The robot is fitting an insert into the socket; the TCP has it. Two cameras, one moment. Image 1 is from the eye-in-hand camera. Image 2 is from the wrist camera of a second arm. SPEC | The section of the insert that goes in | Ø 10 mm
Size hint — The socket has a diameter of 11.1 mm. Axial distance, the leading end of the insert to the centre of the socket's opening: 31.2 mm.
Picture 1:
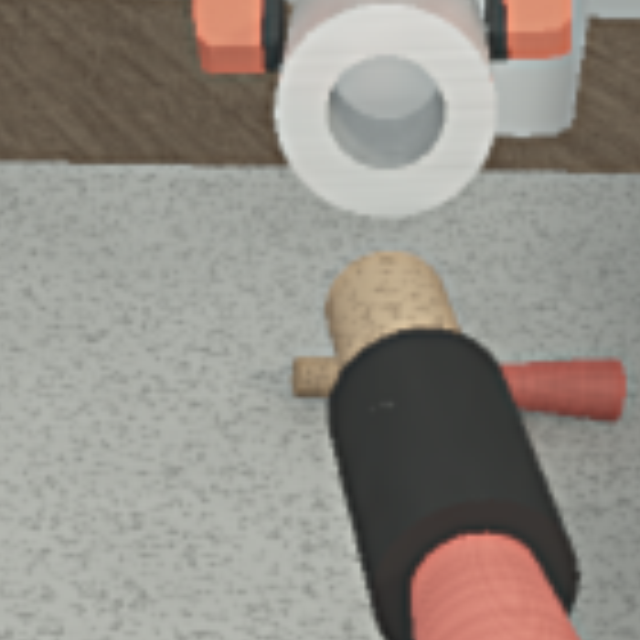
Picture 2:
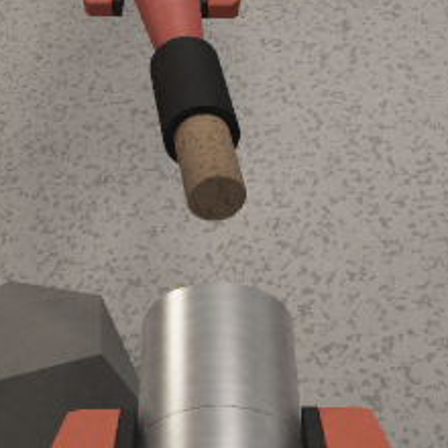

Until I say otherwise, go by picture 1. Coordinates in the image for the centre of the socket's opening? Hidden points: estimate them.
[386, 112]
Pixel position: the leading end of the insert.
[385, 303]
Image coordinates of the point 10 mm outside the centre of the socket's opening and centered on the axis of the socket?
[385, 143]
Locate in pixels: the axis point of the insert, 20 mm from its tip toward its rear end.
[424, 426]
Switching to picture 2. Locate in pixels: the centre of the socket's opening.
[217, 329]
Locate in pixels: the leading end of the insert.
[217, 199]
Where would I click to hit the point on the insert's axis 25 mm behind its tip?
[196, 113]
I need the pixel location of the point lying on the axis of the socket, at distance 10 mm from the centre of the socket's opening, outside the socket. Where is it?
[216, 272]
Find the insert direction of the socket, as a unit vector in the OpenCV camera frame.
[-0.01, 0.71, -0.70]
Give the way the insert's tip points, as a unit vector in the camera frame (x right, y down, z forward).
[0.13, 0.61, -0.78]
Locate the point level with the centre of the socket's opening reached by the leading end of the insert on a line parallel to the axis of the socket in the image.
[220, 359]
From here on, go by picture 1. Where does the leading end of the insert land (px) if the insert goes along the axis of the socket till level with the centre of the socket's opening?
[386, 187]
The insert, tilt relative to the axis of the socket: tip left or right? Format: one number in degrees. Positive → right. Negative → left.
-9
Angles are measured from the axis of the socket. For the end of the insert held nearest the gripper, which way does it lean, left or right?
right
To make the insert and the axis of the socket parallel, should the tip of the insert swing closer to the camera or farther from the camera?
farther
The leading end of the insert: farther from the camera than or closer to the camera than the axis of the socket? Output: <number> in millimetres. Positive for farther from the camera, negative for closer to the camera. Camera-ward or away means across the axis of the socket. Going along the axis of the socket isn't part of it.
7
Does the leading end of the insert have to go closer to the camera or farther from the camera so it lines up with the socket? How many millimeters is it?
7 mm closer
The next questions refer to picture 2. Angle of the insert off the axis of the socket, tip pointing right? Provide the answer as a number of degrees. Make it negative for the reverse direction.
8
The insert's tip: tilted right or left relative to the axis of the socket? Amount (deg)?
8 degrees right
